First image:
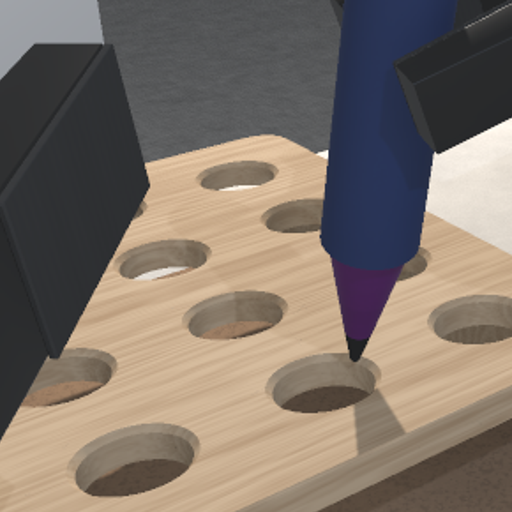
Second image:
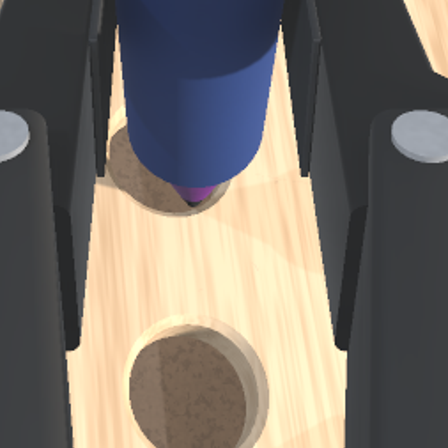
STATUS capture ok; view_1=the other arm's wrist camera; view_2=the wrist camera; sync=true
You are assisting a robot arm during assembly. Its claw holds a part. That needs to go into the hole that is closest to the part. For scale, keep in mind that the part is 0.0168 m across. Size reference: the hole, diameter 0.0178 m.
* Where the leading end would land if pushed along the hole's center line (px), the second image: (192, 202)
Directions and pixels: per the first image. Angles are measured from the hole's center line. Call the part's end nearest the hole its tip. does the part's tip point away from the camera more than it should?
yes
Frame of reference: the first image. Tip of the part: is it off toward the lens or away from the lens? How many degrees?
Away from the lens, 13°
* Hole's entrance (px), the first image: (323, 381)
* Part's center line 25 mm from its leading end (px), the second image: (195, 130)
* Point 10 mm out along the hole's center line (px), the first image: (318, 331)
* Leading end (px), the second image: (193, 201)
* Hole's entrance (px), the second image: (169, 153)
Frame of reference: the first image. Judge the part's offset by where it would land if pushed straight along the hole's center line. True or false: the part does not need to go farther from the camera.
True
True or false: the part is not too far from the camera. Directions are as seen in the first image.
False
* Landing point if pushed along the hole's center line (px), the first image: (355, 360)
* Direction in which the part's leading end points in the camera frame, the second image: [0.00, 0.53, 0.85]
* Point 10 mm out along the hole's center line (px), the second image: (188, 122)
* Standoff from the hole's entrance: 0.0 cm
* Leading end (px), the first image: (354, 358)
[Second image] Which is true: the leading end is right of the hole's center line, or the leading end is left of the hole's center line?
Right
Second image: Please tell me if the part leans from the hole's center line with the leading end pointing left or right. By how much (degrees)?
16° right
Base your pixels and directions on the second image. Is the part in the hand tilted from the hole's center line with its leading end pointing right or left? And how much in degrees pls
16° right
